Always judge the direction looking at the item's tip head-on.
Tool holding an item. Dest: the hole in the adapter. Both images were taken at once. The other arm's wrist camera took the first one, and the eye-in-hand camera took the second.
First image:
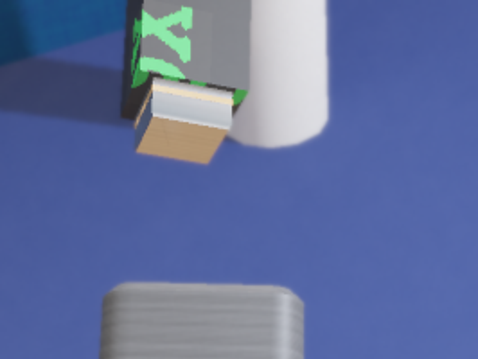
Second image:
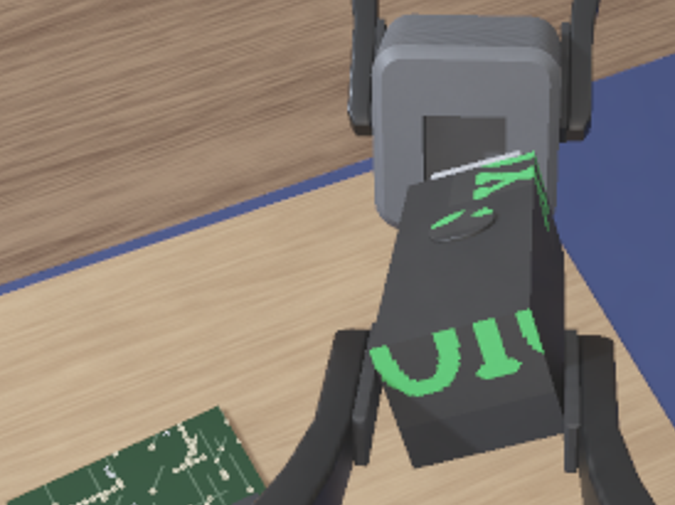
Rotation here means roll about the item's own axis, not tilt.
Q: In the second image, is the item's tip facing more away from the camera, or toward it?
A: away

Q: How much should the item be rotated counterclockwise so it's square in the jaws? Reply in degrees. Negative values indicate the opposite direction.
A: 17
